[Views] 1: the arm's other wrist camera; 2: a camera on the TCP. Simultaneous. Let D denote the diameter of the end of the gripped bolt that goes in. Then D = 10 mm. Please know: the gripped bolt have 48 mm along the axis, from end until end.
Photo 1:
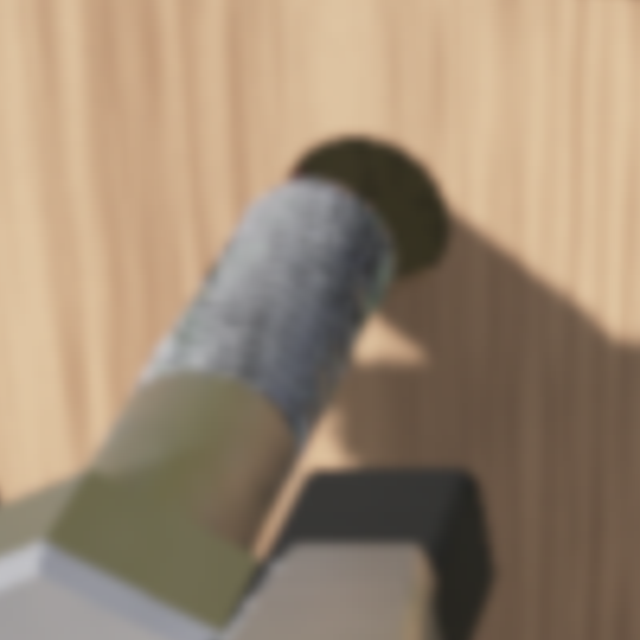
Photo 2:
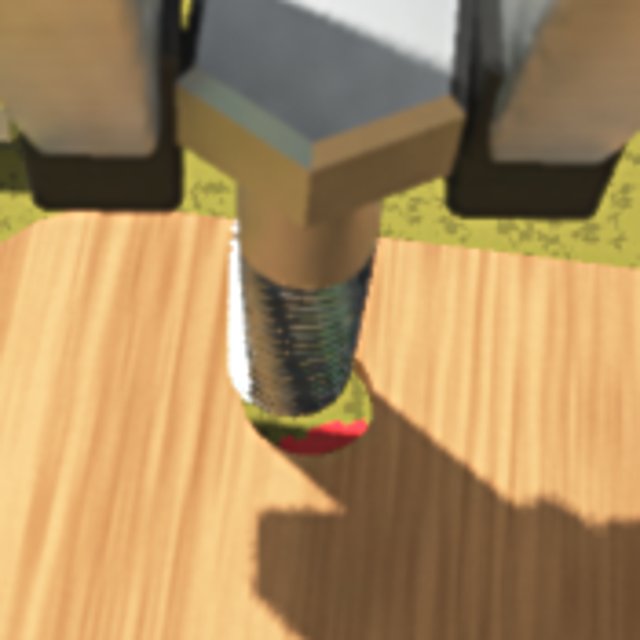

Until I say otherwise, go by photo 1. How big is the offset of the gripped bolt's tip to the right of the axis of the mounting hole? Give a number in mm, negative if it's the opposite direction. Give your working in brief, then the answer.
Tip at (319, 247), mounting hole at (366, 215)
Gap along the axis ≈ 5.5 mm
Pushed straight in, it lands at (341, 217)
Its miss has a component of 25.4 px to the left
Scale that way ≈ 15.18 px/mm
Offset = 25.4 / 15.18 = 1.7 mm
Answer: -1.7
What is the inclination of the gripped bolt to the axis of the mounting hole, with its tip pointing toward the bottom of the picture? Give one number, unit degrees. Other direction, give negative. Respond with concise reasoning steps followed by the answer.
Tip at (319, 247)
30 mm back along its center line: (175, 501)
If it were straight, that would be at (175, 447)
The difference has a component of 56.2 px toward the bottom of the picture
At about 17.04 px/mm, that's 56.2 / 17.04 = 3.3 mm
Its back end leans asin(3.3 / 30) = 6° that way, so its tip points toward the top of the picture
Answer: -6
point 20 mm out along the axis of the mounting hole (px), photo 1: (284, 333)
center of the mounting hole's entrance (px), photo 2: (307, 395)
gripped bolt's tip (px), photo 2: (291, 362)
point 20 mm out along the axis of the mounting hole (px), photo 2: (326, 266)
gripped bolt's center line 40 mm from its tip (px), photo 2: (320, 99)
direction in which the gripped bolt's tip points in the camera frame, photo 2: [0.01, 0.45, 0.89]
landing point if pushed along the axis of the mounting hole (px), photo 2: (287, 395)
